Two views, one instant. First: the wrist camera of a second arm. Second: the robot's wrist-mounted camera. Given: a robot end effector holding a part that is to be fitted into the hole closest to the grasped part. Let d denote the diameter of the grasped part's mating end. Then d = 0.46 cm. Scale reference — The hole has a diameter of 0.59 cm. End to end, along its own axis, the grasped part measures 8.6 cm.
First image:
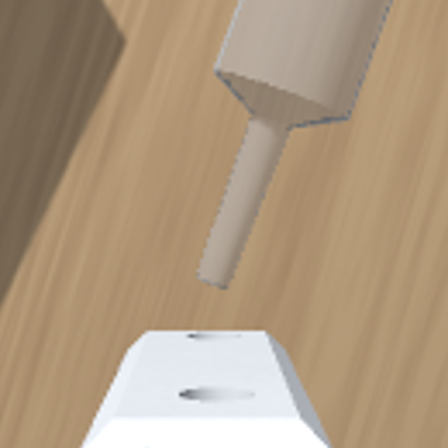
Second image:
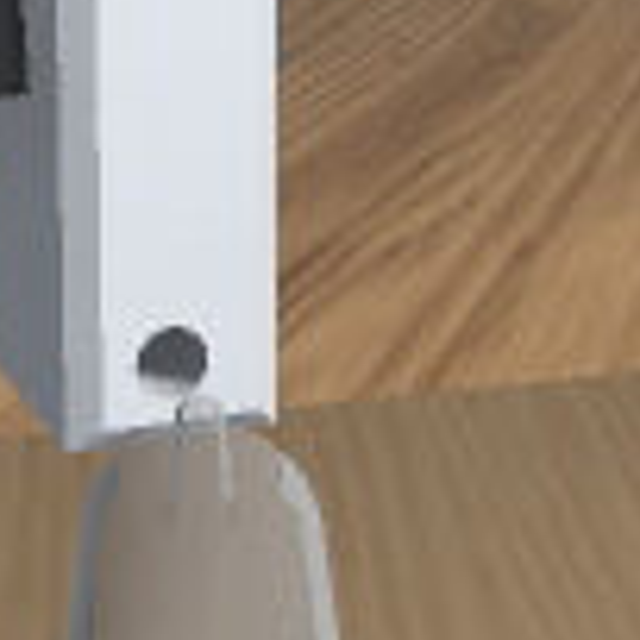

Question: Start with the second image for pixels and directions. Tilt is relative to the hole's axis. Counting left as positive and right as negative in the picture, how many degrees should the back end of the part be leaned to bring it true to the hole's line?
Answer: -20°

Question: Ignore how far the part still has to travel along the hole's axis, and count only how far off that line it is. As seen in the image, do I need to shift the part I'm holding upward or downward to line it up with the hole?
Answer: upward

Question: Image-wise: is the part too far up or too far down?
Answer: Too far down
